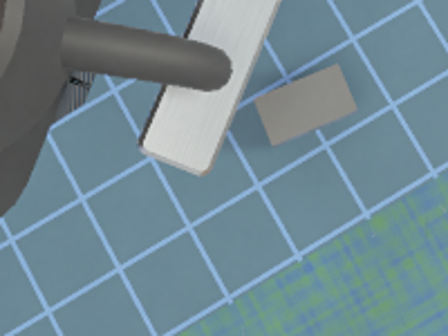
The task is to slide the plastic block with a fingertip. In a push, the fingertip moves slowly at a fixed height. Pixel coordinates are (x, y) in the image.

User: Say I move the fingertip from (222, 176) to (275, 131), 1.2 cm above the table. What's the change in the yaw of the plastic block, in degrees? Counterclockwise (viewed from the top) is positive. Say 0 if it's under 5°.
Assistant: 0
